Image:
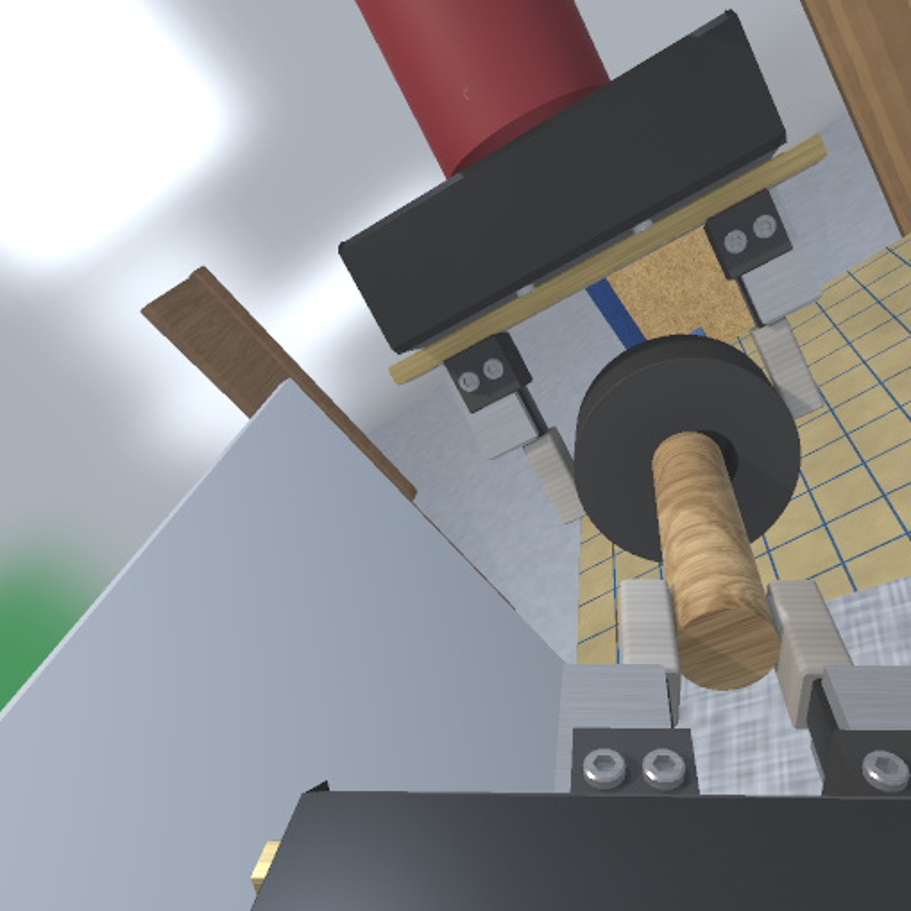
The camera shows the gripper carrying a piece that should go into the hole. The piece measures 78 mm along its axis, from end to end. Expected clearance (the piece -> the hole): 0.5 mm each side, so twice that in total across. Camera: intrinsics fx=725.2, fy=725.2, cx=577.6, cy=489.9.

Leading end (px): (687, 464)
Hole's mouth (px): (701, 464)
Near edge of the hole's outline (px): (692, 431)
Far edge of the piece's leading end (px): (696, 493)
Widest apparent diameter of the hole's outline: 75 px
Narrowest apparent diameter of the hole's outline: 66 px
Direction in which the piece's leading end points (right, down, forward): [0.04, -0.47, 0.88]
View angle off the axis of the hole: 25 deg
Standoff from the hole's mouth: 0.5 mm
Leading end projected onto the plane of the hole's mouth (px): (687, 463)
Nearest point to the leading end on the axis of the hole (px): (701, 465)
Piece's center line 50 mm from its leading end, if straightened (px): (712, 558)

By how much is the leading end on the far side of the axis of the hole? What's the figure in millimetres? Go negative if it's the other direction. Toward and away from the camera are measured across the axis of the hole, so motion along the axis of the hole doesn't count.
-1.5

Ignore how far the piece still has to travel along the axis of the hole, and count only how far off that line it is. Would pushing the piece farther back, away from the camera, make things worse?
No

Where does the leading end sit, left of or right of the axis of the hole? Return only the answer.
Left

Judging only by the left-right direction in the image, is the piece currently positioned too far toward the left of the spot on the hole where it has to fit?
Yes

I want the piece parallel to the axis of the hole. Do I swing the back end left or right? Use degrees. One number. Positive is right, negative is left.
1

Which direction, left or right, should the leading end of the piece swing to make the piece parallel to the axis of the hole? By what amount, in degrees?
Left, 1 deg

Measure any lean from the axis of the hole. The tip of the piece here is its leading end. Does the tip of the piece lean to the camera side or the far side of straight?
It leans to the camera side, by 2°.

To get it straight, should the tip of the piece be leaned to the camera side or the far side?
Lean it 2° to the far side.
